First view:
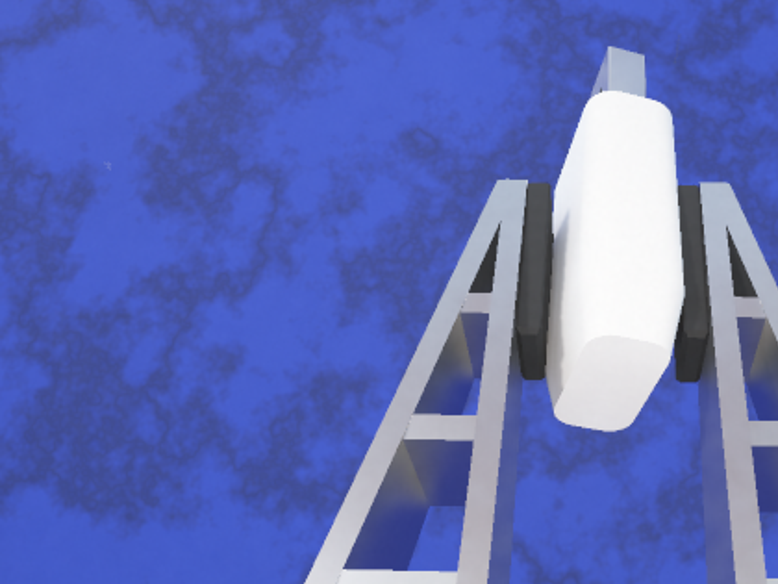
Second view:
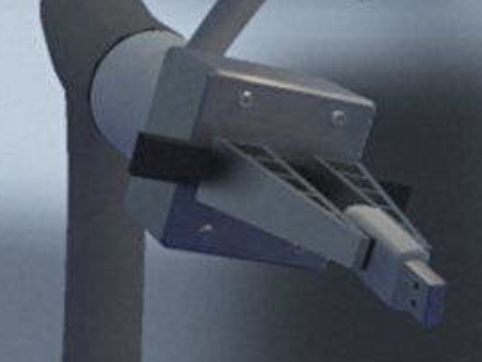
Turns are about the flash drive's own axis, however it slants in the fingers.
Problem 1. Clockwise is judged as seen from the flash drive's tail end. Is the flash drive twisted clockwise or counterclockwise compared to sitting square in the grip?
Clockwise
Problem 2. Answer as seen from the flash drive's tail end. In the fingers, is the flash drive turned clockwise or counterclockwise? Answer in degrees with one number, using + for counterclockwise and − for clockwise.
-16
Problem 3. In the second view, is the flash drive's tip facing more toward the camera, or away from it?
Toward
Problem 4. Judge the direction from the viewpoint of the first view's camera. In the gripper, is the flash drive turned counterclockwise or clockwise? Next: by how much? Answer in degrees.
Clockwise, 16°
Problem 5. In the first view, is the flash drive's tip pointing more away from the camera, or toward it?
Away
